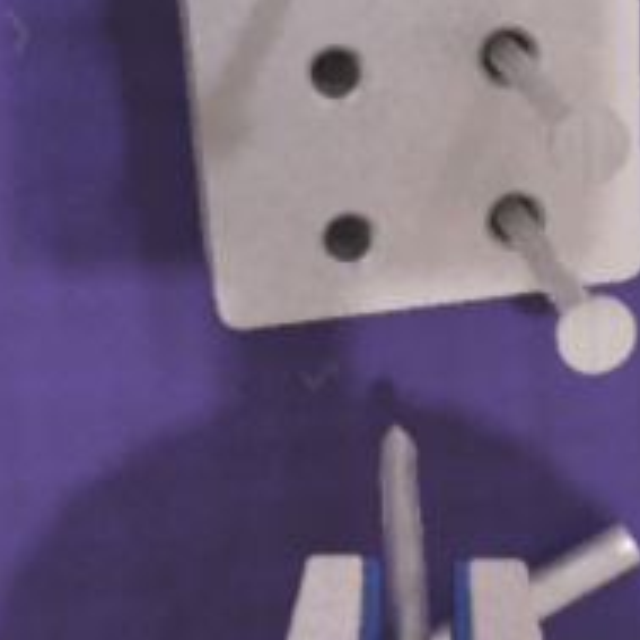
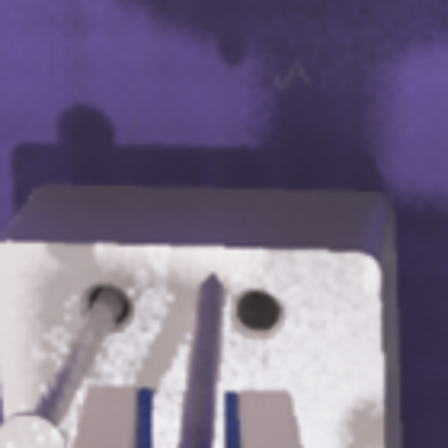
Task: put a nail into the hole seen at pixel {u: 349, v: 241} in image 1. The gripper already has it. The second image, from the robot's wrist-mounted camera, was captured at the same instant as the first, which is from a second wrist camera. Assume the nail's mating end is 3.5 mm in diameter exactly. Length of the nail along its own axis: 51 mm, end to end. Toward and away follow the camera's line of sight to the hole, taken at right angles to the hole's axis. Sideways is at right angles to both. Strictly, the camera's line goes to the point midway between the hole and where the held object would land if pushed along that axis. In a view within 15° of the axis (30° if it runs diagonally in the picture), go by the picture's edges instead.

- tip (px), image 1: (395, 426)
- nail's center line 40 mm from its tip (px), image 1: (409, 628)
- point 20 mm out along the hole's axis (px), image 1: (379, 308)
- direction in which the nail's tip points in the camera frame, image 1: [-0.03, -0.32, 0.95]
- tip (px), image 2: (213, 273)
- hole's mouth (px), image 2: (256, 314)
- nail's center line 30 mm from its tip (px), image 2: (199, 410)
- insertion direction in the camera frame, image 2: [0.21, -0.31, 0.93]
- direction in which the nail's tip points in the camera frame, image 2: [0.07, -0.32, 0.94]
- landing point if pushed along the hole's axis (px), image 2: (242, 208)
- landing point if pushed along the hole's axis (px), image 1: (366, 356)
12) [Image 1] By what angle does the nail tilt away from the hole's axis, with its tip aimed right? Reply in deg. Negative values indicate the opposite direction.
8
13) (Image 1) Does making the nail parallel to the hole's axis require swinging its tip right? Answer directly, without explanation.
no
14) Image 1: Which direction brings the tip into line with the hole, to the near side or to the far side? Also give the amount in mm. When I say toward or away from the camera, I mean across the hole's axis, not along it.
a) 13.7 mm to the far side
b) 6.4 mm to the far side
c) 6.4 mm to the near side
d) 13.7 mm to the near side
d
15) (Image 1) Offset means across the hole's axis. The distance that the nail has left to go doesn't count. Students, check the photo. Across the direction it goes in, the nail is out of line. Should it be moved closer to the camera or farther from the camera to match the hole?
Closer
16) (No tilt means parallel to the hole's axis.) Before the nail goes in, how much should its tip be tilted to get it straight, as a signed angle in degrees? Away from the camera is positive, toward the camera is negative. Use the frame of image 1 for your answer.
-3°
